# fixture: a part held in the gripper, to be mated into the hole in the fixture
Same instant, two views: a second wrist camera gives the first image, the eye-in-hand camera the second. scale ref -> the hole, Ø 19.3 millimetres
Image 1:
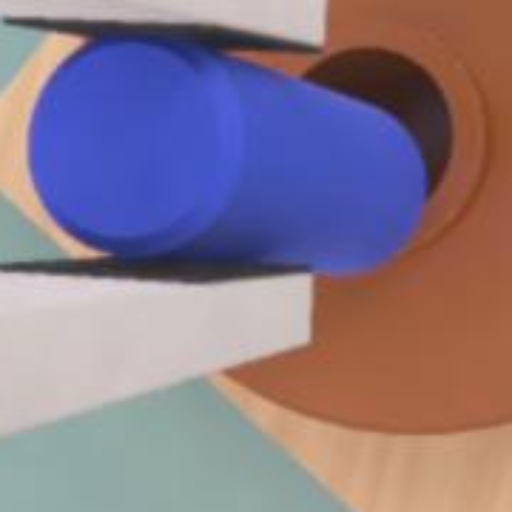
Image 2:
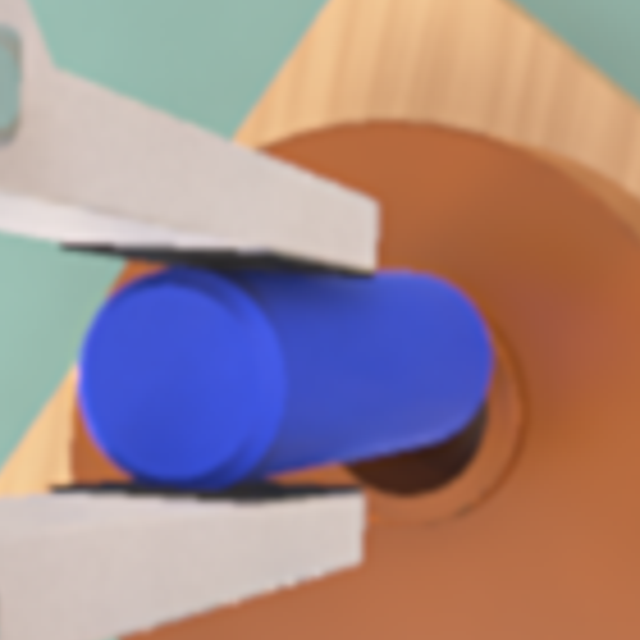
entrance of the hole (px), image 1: [364, 137]
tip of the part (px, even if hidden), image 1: [346, 188]
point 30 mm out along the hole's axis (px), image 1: [249, 101]
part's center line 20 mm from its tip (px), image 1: [272, 172]
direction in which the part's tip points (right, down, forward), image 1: [0.13, 0.07, 0.99]
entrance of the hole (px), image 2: [403, 408]
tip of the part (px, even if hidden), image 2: [415, 358]
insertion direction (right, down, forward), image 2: [0.19, -0.07, 0.98]
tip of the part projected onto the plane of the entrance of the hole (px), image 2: [416, 358]
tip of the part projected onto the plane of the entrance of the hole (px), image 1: [347, 188]
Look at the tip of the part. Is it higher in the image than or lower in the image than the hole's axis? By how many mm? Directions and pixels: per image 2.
higher, 5.1 mm
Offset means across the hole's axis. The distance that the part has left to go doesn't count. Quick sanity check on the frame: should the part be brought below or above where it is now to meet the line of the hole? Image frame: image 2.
Below
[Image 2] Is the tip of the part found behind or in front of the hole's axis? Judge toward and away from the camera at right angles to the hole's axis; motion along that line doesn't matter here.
in front
